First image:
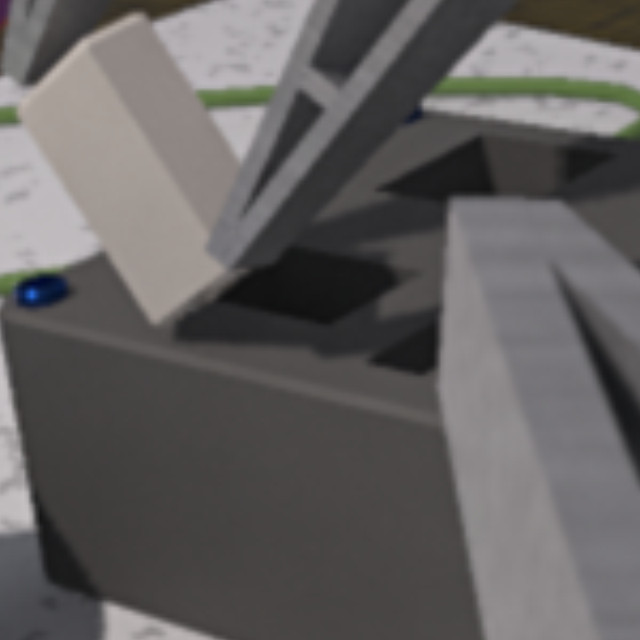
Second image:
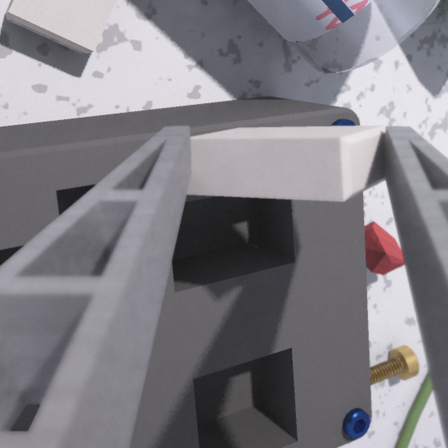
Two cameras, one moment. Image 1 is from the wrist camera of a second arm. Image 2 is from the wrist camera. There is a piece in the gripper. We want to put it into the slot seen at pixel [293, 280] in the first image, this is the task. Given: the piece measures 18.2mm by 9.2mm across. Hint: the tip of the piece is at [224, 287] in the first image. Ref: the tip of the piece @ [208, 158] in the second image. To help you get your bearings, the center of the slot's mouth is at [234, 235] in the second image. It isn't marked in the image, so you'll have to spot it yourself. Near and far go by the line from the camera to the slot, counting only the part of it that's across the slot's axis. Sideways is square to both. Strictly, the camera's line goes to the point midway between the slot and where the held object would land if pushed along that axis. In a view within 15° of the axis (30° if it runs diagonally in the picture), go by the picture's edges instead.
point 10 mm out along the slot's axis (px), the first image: [282, 202]
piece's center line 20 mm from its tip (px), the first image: [127, 138]
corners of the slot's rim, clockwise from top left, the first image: [165, 289], [261, 239], [425, 271], [328, 325]
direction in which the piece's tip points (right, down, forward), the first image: [0.54, 0.84, -0.09]
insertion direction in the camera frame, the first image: [0.16, 0.92, 0.35]
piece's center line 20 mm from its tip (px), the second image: [308, 159]
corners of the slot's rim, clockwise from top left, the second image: [166, 205], [290, 182], [295, 262], [174, 292]
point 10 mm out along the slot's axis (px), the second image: [256, 249]
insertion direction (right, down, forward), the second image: [-0.47, -0.13, 0.87]
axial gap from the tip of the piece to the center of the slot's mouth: 7.2 mm
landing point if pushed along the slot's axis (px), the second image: [194, 152]
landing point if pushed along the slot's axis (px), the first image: [233, 346]

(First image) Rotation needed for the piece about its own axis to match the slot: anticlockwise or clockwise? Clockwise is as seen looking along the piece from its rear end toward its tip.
anticlockwise

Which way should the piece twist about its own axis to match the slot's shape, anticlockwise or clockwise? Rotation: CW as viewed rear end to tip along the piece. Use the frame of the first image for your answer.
anticlockwise

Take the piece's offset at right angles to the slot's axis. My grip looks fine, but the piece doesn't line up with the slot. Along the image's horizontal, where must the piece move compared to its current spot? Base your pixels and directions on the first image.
To the right of it.

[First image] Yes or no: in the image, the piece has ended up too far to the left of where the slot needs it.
Yes

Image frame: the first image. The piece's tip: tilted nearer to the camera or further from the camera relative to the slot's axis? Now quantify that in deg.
24° nearer

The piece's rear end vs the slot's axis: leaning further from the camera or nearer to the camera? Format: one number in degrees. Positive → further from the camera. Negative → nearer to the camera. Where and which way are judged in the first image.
24

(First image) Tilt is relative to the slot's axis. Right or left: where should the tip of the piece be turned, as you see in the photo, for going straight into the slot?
left

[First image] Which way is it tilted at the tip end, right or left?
right

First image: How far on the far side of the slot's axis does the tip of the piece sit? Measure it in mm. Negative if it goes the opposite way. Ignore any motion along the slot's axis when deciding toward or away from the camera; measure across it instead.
-17.1

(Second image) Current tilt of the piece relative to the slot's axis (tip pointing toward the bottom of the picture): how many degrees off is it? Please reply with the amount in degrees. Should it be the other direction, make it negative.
21

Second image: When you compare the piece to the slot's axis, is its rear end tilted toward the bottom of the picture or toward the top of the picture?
up
